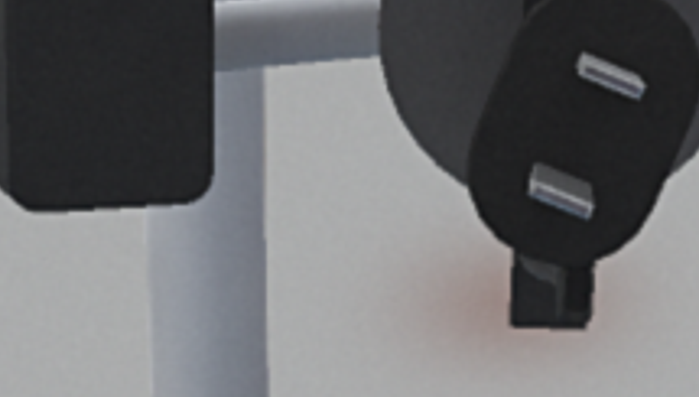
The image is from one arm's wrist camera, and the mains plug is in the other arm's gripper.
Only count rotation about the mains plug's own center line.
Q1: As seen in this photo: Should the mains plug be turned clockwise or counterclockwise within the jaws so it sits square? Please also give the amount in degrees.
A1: Counterclockwise, 20°

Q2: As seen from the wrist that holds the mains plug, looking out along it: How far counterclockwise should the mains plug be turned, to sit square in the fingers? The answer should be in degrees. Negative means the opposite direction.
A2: -20

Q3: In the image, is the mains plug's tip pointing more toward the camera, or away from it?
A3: Toward

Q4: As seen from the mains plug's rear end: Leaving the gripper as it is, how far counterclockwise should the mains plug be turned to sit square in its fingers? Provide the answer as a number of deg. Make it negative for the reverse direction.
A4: -20

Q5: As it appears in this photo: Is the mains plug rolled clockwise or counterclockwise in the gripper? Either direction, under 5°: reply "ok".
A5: Clockwise
